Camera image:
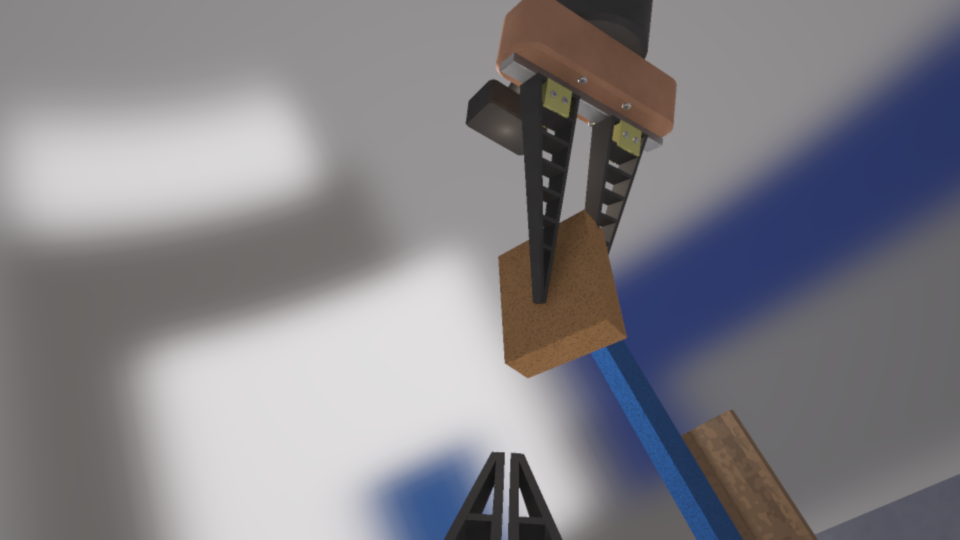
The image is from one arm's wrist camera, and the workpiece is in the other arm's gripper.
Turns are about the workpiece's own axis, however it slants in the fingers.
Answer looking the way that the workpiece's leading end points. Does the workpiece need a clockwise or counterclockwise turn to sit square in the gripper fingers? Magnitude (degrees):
clockwise, 18 degrees
